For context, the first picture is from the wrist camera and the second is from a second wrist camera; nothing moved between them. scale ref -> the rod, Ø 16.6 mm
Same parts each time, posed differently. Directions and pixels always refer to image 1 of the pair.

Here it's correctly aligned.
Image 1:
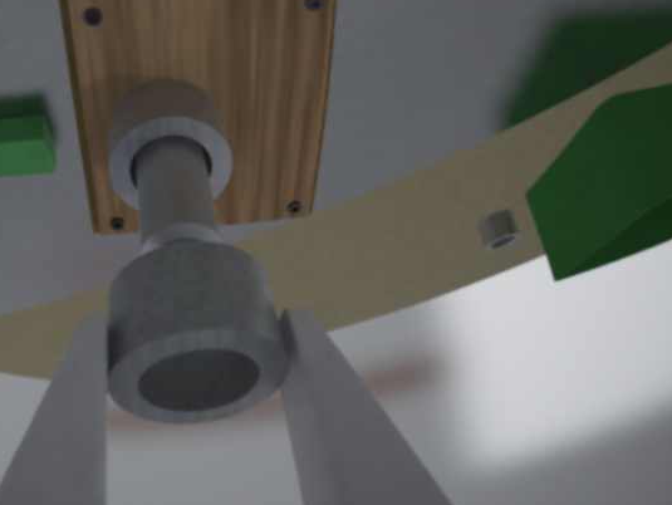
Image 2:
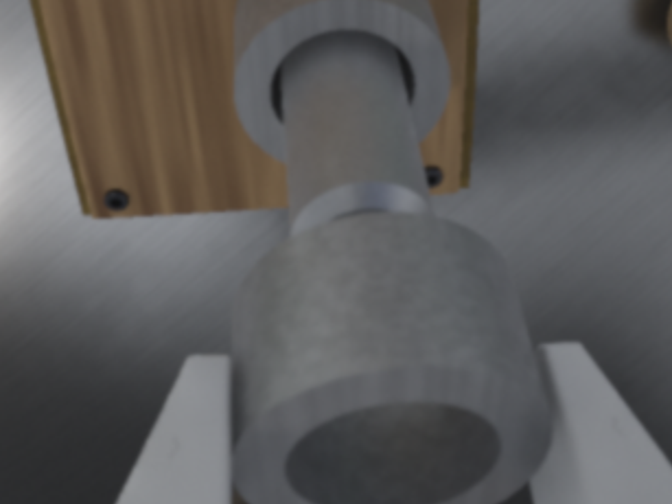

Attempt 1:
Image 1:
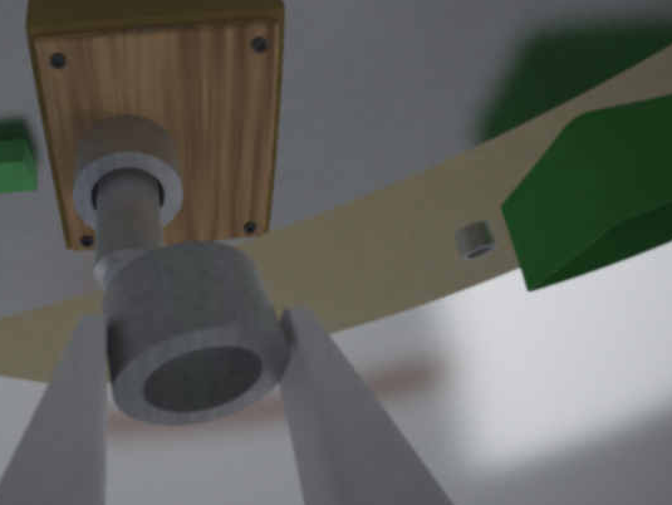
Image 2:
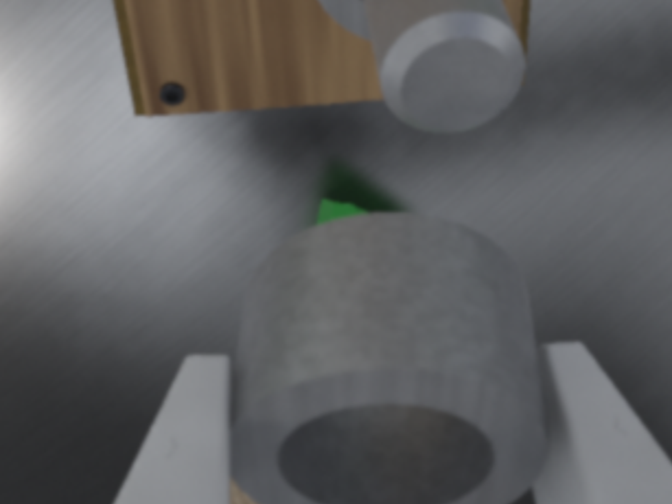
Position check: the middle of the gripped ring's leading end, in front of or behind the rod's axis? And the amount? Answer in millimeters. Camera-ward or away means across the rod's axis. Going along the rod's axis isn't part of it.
In front, 14.7 mm
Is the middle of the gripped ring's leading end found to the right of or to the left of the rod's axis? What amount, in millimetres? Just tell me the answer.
Right, 10.0 mm

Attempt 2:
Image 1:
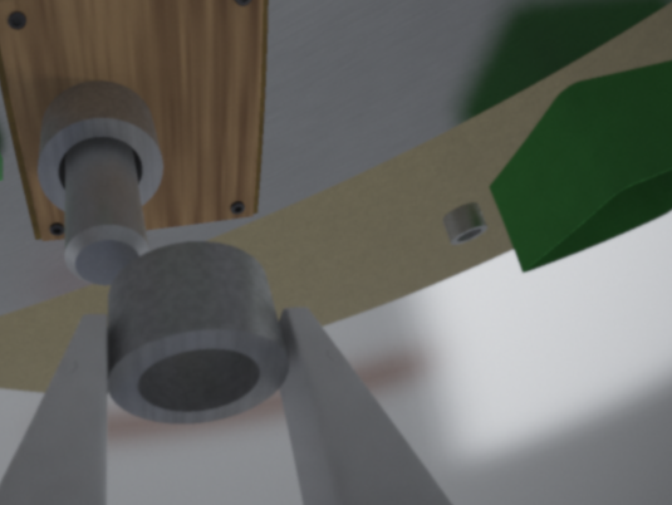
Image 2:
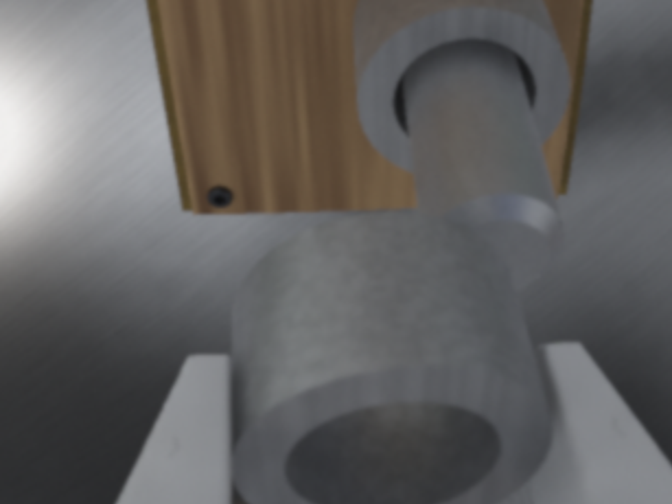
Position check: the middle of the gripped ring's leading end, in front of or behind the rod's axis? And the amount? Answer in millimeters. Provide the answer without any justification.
Behind, 3.0 mm
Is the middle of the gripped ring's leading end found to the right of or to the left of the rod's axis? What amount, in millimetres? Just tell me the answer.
Right, 14.1 mm

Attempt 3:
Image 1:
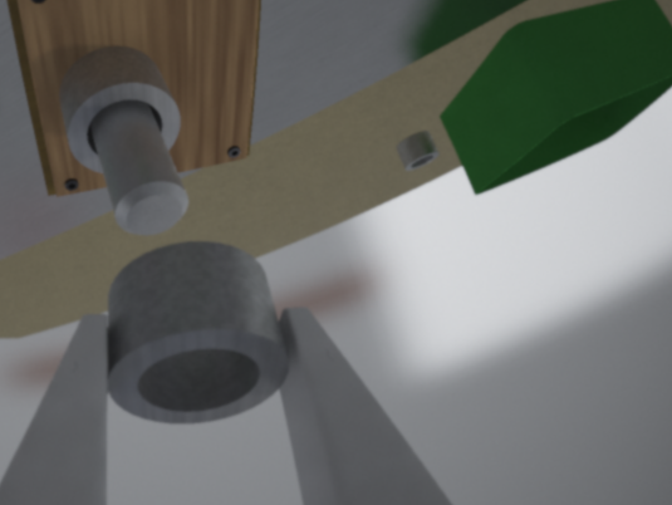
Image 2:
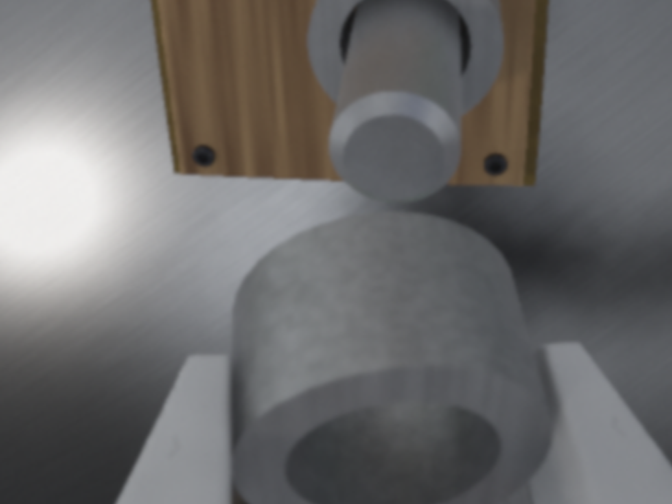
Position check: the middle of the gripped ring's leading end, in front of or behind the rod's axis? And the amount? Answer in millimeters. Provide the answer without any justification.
In front, 3.2 mm
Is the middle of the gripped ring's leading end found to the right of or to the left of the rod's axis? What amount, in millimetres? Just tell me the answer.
Right, 1.1 mm

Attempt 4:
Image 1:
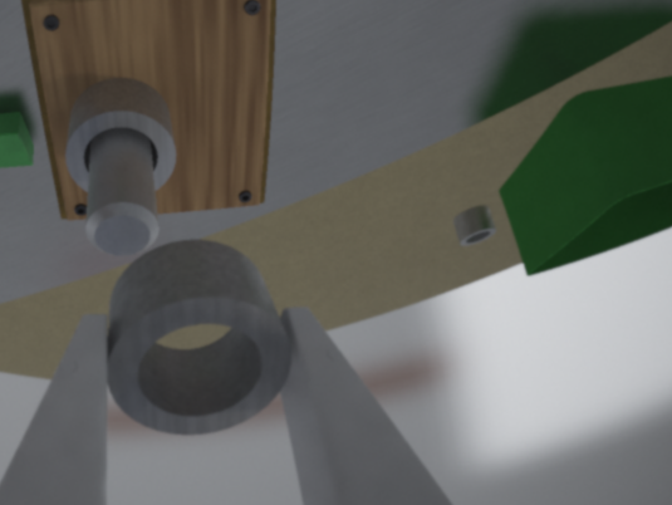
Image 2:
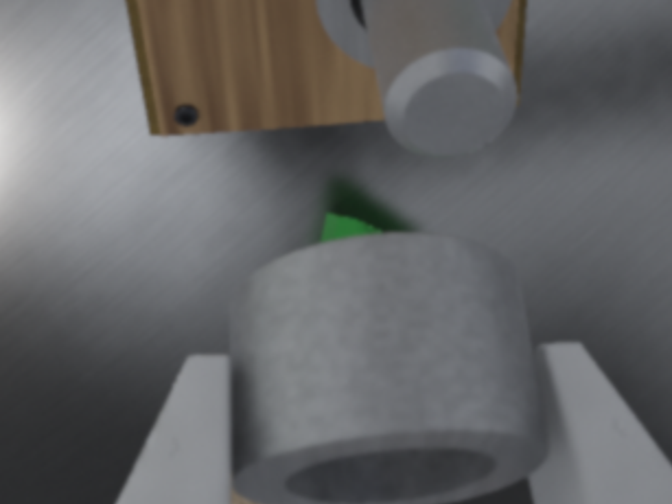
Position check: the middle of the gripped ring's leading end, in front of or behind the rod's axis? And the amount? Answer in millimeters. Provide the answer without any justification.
In front, 3.6 mm
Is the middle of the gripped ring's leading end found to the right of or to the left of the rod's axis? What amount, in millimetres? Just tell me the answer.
Right, 12.4 mm

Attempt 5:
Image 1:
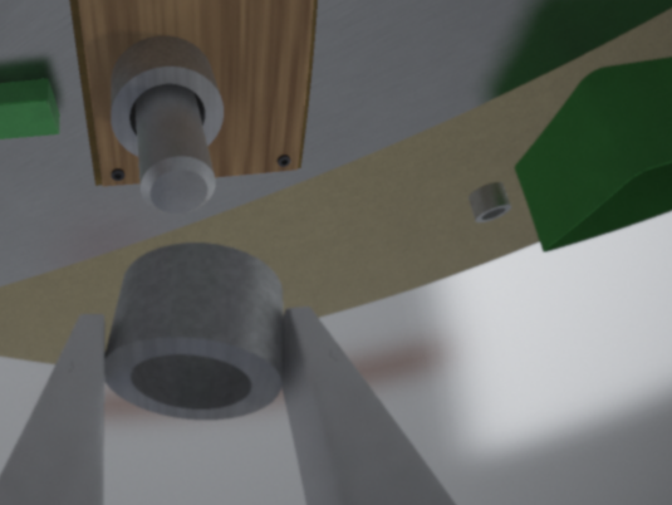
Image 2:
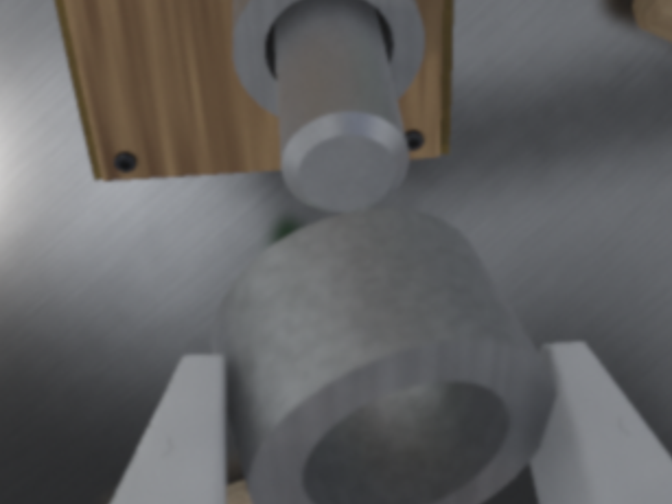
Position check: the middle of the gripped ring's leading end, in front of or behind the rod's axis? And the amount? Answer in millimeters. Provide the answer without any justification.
Behind, 2.4 mm
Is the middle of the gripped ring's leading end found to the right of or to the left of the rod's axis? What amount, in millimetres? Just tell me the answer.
Right, 1.5 mm
